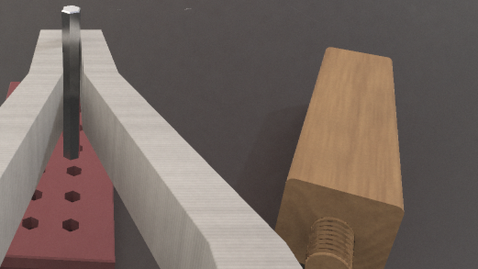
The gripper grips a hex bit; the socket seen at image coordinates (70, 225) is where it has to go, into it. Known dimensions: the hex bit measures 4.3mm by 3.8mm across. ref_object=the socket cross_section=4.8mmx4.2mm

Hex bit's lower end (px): [71, 155]
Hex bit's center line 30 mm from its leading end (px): [71, 44]
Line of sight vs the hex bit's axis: 54°
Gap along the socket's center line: 19.0 mm
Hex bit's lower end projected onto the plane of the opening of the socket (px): [70, 214]
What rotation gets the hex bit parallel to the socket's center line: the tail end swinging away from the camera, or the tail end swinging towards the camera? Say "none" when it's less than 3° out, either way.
none
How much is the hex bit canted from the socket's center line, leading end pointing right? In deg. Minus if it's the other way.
1
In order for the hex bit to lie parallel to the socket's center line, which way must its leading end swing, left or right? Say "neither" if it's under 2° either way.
neither
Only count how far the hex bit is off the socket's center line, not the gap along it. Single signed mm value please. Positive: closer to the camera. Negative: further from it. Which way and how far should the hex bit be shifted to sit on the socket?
3.8
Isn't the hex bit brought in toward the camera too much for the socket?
No
